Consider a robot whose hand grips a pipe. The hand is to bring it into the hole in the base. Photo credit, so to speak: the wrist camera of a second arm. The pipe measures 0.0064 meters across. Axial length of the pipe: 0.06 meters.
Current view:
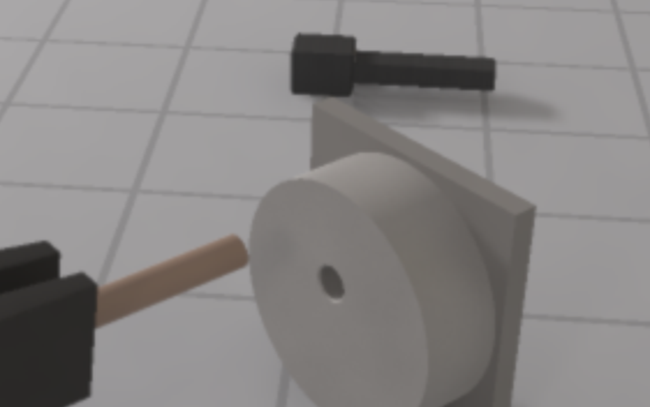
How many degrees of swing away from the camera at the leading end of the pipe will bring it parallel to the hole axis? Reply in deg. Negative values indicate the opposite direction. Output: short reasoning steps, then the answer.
Leading end at (237, 251)
20 mm back along its center line: (143, 289)
If it were straight, that would be at (143, 289)
The difference has a component of 0.0 px further from the camera
At about 2.67 px/mm, that's 0.0 / 2.67 = 0.0 mm
Its rear end leans asin(0.0 / 20) = 0° that way
Final answer: 0
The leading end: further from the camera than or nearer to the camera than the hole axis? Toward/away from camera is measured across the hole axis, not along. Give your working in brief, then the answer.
Leading end at (237, 251), hole at (330, 283)
Gap along the axis ≈ 17.6 mm
Pushed straight in, it lands at (313, 219)
Its miss has a component of 9.4 px nearer to the camera
Scale that way ≈ 3.04 px/mm
Offset = 9.4 / 3.04 = 3.1 mm
Final answer: Nearer
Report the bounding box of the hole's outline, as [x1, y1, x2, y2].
[318, 266, 342, 300]
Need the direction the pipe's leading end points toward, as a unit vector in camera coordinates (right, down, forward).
[0.79, -0.32, 0.53]
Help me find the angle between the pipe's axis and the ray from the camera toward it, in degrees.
59
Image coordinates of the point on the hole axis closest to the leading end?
(255, 316)
